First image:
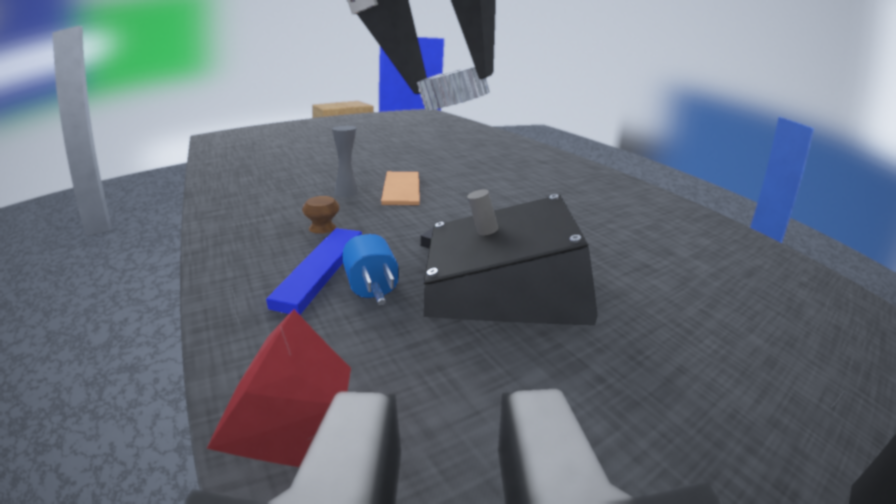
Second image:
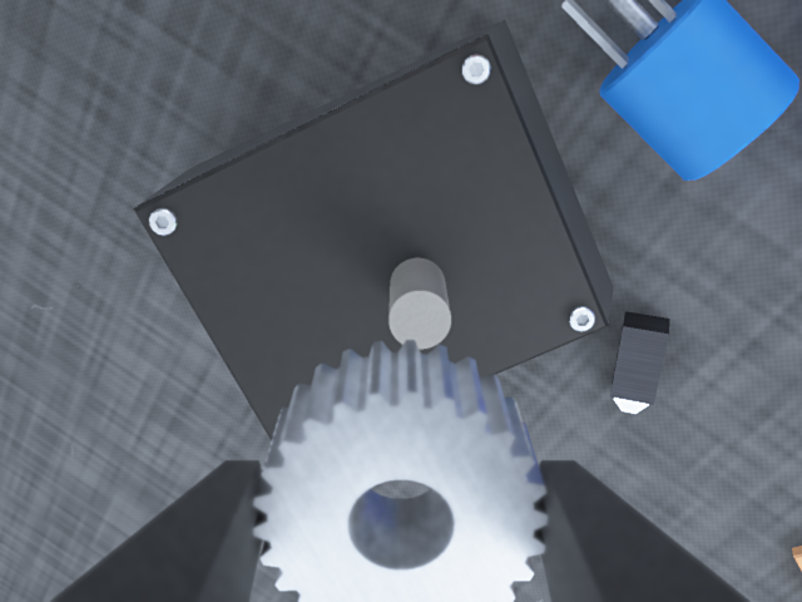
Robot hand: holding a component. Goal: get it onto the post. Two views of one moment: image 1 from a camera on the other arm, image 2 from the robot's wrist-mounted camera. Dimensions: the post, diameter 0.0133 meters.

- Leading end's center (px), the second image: (400, 458)
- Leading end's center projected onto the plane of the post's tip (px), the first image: (484, 193)
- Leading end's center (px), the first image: (457, 100)
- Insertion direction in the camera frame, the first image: [0.28, 0.86, 0.43]
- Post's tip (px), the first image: (477, 194)
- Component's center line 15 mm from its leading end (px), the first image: (450, 74)
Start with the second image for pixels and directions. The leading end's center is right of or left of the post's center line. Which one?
Left
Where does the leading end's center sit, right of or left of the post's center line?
Left
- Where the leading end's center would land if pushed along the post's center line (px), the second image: (400, 320)
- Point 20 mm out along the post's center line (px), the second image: (422, 357)
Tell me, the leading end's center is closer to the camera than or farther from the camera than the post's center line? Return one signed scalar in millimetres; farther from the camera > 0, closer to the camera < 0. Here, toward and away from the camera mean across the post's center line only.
0
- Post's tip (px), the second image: (420, 320)
